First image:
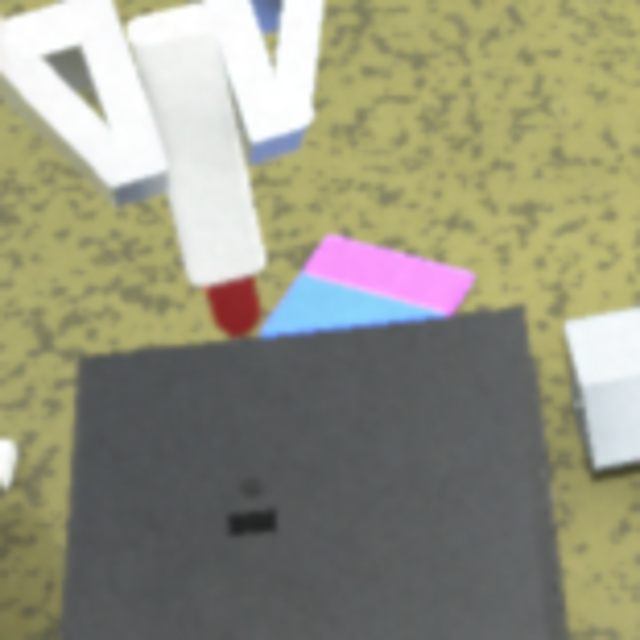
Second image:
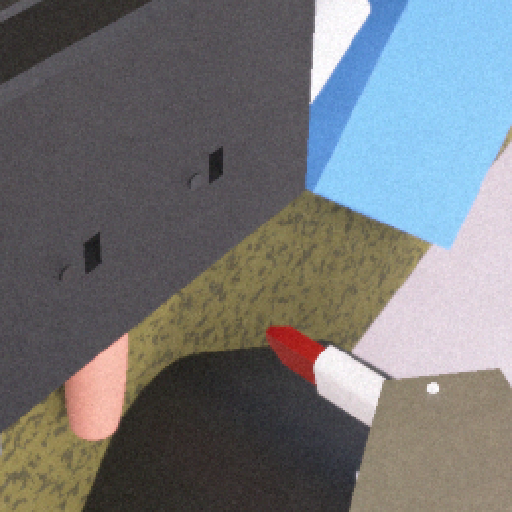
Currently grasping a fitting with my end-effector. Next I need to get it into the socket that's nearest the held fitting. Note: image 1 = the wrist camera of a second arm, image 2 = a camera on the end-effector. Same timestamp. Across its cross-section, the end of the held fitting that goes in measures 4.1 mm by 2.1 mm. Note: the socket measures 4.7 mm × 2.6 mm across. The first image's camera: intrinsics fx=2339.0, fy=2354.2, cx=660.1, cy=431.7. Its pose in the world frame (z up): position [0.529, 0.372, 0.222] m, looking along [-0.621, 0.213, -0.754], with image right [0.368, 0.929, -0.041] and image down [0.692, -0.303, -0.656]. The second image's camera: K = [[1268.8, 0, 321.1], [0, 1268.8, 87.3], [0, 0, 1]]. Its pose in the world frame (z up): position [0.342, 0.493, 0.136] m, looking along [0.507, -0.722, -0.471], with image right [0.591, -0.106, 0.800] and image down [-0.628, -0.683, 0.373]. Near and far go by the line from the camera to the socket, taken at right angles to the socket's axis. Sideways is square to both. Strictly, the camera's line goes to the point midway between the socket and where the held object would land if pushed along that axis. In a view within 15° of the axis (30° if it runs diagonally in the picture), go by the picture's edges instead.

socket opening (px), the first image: (252, 522)
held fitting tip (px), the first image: (241, 333)
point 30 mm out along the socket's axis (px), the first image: (188, 292)
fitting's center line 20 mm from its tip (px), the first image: (198, 146)
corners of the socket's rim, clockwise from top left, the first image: (226, 514), (277, 508), (277, 531), (226, 537)
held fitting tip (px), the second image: (268, 333)
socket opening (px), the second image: (92, 253)
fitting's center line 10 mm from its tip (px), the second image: (345, 382)
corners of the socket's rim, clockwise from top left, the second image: (83, 243), (100, 231), (102, 262), (85, 274)
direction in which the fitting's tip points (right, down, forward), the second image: [-0.77, -0.38, 0.51]
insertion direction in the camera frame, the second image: [-0.80, -0.37, 0.47]
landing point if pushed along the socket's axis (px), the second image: (93, 228)
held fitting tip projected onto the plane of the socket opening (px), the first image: (289, 521)
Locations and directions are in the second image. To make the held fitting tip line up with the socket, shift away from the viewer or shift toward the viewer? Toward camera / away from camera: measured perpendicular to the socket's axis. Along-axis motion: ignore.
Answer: away
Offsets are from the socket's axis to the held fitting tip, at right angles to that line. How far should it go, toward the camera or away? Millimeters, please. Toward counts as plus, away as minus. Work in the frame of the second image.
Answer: -2.5 mm
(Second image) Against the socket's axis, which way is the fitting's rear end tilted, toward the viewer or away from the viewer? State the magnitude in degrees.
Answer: 2 deg toward
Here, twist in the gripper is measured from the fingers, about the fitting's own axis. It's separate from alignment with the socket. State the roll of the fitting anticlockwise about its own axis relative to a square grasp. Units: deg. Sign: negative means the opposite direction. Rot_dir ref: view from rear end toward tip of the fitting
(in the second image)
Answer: -4
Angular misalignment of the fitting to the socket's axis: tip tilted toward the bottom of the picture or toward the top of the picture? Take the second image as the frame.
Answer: up
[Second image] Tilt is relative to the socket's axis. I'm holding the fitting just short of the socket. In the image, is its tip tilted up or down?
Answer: Up
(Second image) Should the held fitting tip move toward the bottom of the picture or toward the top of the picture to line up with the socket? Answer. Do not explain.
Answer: down
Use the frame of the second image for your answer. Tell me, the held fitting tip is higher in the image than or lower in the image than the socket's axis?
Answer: higher
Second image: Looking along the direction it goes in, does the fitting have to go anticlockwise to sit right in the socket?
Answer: No
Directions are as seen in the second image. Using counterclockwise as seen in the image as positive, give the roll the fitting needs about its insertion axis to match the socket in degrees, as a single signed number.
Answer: -12
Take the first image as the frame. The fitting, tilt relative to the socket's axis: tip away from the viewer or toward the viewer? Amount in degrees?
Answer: 2 deg toward
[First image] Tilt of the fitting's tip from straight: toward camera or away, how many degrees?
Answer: Toward, 2°
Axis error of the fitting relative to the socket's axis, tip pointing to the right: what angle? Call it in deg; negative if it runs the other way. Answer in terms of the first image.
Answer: -1
